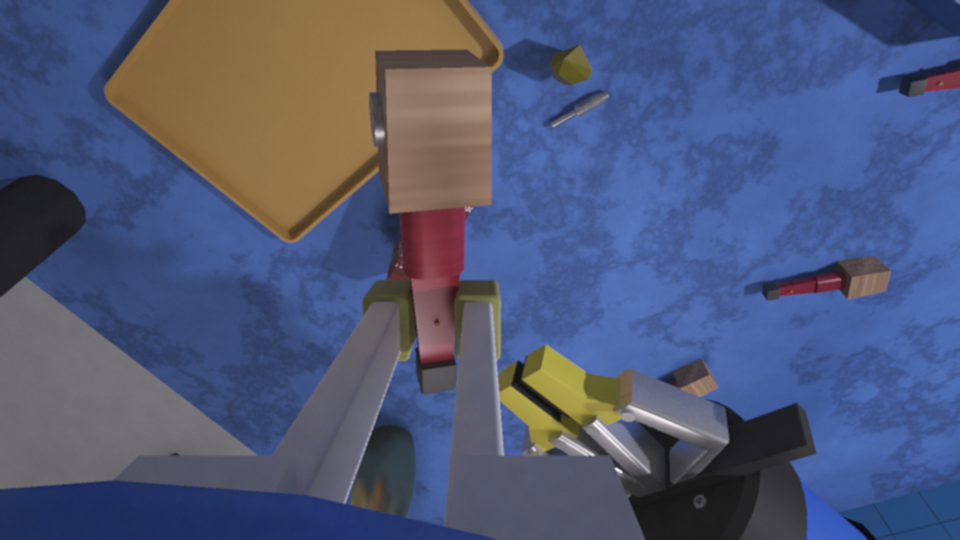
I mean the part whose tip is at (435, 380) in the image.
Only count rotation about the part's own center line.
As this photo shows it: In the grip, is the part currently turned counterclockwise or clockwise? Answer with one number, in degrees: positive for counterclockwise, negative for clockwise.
15
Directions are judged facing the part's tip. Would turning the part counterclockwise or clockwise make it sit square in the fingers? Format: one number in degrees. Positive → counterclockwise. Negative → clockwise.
15
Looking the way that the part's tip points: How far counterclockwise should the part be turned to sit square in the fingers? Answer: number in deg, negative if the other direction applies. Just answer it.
-15
